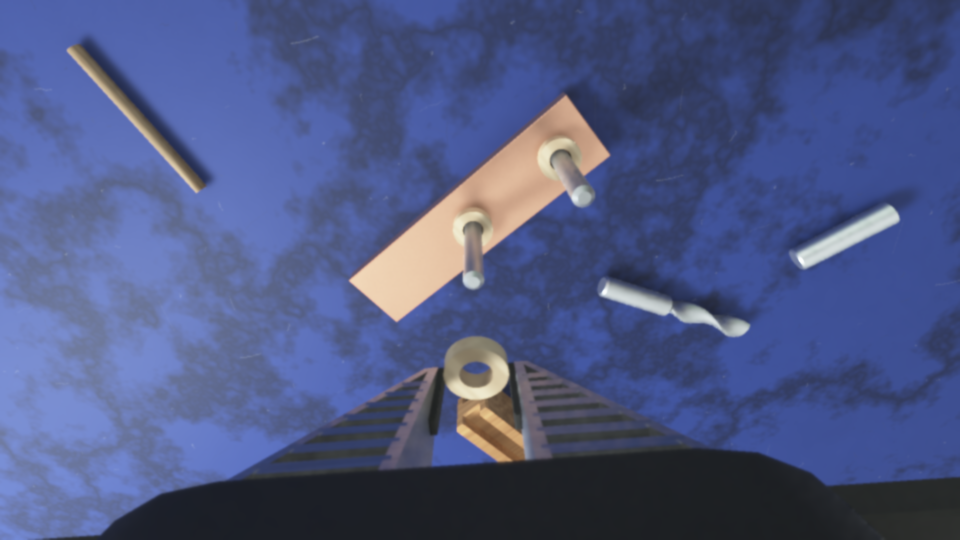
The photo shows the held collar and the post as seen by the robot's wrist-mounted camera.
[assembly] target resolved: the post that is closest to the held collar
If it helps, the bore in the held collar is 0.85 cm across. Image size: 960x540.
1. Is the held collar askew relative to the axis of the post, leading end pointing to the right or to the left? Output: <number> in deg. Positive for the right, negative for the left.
0
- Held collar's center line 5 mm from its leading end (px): [476, 374]
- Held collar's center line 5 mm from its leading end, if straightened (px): [476, 374]
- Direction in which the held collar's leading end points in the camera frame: [-0.02, -0.47, 0.88]
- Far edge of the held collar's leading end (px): [476, 385]
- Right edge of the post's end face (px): [479, 282]
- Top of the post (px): [473, 282]
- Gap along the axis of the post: 38.2 mm
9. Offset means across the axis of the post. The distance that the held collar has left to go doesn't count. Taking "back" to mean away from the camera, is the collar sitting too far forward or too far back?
too far back
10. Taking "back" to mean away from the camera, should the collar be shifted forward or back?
forward
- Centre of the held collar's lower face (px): [476, 361]
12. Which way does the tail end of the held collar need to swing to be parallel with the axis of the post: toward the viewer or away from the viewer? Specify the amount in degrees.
0°
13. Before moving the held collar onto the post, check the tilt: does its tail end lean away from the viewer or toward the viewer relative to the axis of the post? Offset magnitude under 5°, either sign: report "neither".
neither
